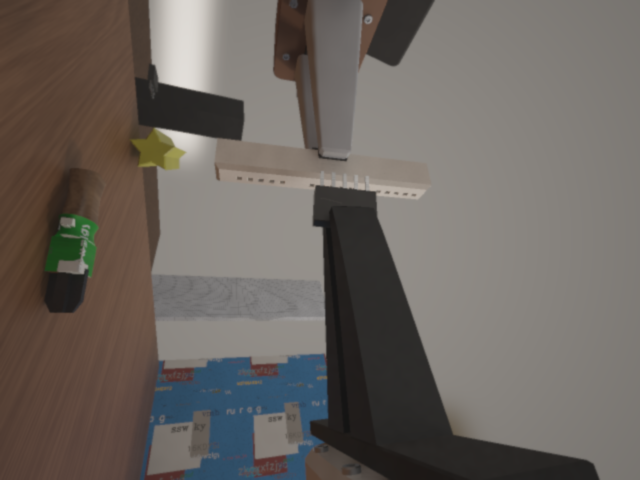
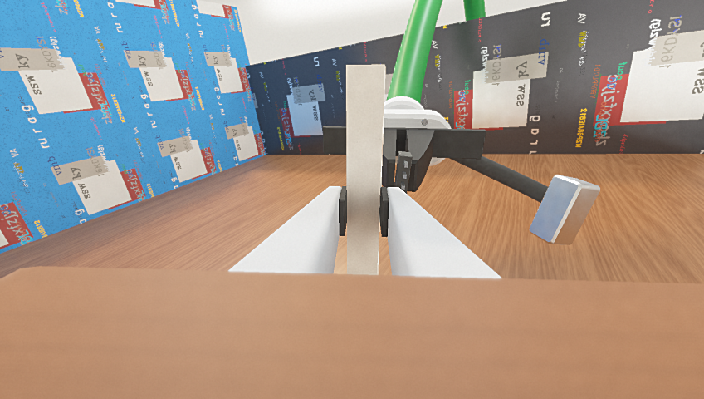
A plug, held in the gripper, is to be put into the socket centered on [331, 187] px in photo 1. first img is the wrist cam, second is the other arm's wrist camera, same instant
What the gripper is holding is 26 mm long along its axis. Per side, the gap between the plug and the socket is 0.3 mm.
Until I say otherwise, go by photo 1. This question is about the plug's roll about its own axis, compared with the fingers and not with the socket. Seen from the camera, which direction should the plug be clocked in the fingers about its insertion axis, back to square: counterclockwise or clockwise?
clockwise
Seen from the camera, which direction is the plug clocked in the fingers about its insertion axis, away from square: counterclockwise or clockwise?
counterclockwise
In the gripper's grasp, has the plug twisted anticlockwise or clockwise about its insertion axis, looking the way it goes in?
Anticlockwise
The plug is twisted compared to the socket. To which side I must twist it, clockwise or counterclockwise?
Clockwise
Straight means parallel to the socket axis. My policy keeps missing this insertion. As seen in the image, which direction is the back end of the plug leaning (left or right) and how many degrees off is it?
Left, 4 degrees
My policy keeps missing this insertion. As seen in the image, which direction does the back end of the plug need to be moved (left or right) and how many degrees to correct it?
Right, 4 degrees
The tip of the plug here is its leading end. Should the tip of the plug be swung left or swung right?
It should be swung left.
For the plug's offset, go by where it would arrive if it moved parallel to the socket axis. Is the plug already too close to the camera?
Yes
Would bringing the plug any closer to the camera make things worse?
Yes
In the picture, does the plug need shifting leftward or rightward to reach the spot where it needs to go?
It needs shifting leftward.
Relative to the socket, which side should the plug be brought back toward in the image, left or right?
Left
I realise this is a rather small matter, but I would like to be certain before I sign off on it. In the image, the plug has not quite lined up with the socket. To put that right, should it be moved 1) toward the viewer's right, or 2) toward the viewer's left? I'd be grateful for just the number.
2
